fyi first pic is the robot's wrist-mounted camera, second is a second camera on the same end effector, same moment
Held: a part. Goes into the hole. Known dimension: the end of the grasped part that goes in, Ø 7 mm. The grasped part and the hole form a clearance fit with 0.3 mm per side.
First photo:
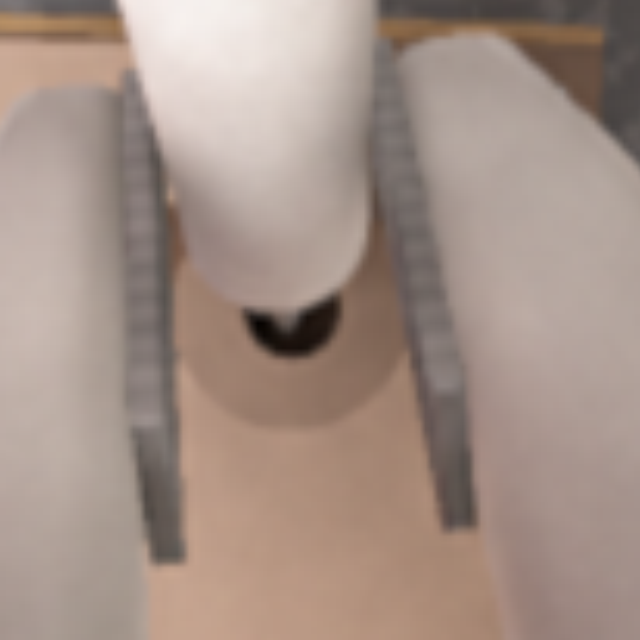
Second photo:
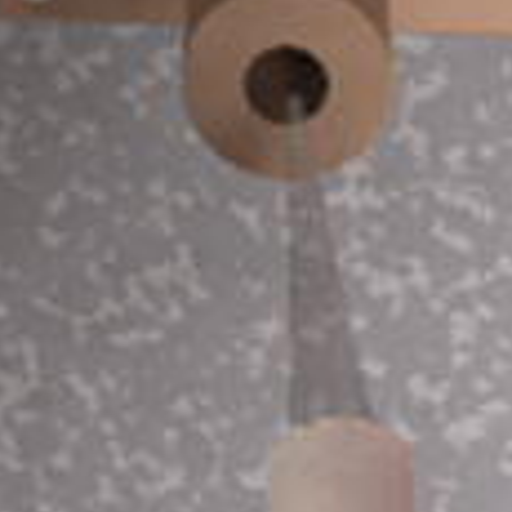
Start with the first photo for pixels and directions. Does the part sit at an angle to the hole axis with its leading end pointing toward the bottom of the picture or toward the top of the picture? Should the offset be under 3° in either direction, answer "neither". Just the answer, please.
down
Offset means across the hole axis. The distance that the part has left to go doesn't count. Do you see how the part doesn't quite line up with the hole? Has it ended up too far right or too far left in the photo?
It's ended up too far left.
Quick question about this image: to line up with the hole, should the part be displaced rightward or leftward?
It should be displaced rightward.
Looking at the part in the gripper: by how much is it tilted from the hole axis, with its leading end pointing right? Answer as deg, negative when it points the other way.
+6
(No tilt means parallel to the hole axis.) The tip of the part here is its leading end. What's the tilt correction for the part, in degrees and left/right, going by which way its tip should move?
6° left
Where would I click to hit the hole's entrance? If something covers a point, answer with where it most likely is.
(292, 310)
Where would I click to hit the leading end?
(287, 320)
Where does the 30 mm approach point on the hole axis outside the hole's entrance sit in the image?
(333, 366)
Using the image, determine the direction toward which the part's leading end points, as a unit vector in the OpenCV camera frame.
[0.07, 0.14, 0.99]
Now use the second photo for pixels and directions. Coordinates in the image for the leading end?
(294, 102)
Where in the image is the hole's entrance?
(286, 85)
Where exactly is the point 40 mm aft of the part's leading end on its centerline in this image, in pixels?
(341, 505)
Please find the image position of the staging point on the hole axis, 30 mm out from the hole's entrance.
(282, 296)
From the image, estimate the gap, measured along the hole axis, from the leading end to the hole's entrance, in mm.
3.2 mm
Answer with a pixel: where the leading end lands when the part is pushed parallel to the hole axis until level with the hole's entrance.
(294, 81)
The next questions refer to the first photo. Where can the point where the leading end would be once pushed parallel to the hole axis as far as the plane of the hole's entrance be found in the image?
(283, 315)
